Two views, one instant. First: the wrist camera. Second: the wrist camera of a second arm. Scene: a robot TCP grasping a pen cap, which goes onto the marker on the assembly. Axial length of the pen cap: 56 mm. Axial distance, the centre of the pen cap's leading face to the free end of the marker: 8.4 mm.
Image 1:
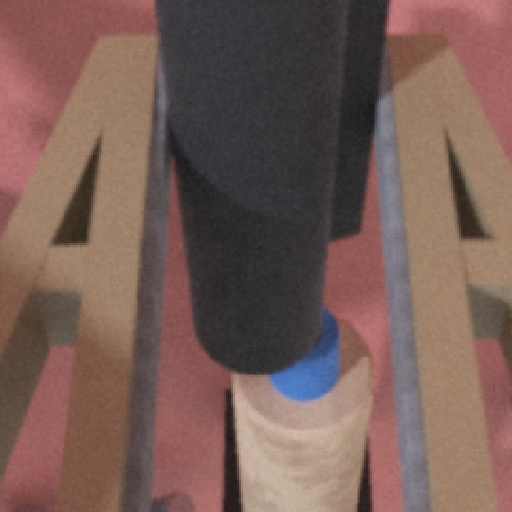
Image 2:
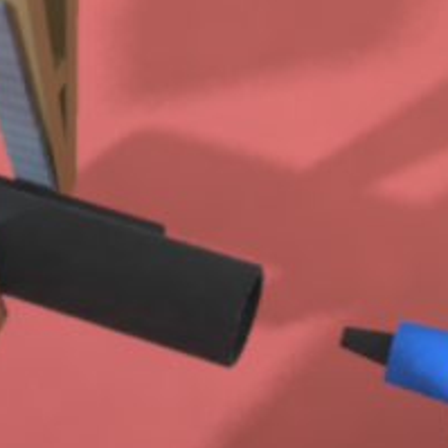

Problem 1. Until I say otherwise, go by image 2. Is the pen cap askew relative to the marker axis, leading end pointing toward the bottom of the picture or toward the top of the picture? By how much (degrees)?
1° down
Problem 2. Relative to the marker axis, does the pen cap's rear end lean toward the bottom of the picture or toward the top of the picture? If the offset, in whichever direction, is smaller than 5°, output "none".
none
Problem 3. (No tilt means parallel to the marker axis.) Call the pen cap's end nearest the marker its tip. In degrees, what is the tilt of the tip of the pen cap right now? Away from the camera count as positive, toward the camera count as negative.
+2°
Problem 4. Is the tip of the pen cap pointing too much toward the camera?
No
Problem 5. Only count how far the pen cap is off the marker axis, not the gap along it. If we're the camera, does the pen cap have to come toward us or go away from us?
away from us
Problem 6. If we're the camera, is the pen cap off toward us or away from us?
toward us
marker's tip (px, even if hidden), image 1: [305, 303]
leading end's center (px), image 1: [257, 317]
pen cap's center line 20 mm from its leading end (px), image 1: [255, 176]
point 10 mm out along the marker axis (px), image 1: [307, 242]
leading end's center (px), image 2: [247, 317]
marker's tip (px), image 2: [342, 336]
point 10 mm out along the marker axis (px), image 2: [247, 308]
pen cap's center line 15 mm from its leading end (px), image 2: [102, 271]
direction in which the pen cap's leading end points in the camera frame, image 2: [0.94, 0.28, -0.21]
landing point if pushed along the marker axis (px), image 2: [333, 342]
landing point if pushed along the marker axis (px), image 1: [259, 365]
